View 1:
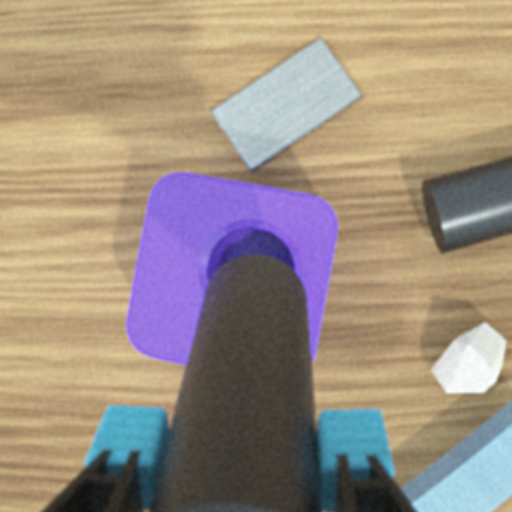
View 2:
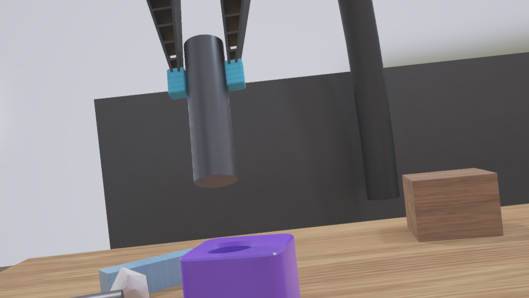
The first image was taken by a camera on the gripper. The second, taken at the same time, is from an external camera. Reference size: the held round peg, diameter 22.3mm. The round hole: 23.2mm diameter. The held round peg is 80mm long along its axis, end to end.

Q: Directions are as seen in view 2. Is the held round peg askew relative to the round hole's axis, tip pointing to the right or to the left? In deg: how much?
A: 1 degree left
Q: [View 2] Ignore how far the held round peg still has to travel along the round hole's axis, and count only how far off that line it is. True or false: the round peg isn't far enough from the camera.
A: False
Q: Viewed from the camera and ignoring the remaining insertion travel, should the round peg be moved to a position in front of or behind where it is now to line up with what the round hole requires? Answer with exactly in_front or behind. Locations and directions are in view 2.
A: in_front
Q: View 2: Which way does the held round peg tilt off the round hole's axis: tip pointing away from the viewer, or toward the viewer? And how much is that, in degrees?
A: 20 degrees toward
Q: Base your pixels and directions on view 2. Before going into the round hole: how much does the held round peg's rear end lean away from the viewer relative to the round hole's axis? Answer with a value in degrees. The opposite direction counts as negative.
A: 20
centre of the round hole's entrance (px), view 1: [250, 271]
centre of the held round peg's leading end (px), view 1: [255, 303]
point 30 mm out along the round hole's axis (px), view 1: [239, 276]
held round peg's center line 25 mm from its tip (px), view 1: [250, 358]
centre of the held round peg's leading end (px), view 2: [215, 181]
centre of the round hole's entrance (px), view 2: [228, 246]
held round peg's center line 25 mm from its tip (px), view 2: [211, 135]
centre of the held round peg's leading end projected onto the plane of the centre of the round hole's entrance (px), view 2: [222, 245]
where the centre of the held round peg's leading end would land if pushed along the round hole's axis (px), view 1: [264, 293]
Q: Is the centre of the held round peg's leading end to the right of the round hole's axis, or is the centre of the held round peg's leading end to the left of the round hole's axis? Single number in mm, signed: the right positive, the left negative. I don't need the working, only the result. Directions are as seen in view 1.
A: 3.7
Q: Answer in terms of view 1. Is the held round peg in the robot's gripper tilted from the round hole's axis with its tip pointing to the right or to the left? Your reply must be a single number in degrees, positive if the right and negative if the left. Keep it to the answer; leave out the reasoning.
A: -2
